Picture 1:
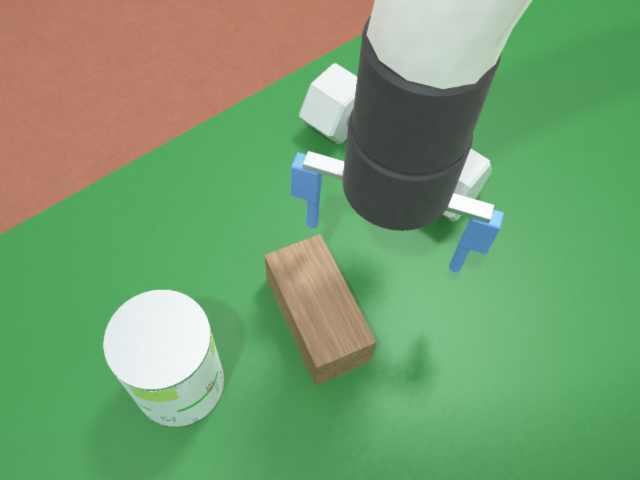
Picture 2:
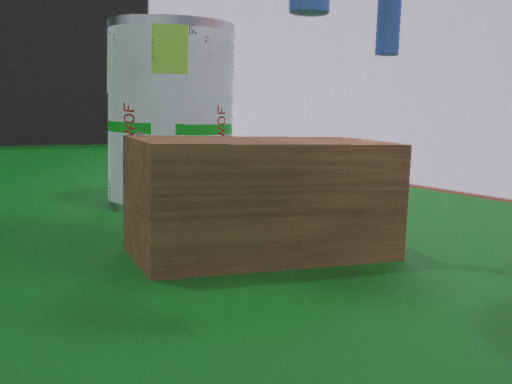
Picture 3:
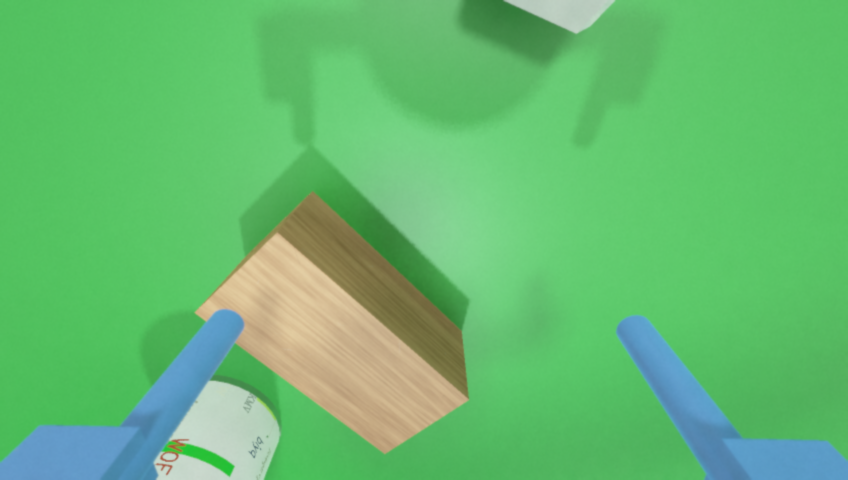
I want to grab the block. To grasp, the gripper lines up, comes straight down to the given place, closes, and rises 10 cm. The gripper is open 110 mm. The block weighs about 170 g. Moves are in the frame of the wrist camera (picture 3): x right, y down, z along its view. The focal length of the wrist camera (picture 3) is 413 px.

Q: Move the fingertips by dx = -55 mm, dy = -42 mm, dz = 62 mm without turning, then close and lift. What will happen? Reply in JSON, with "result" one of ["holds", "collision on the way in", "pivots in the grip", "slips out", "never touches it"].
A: {"result": "slips out"}
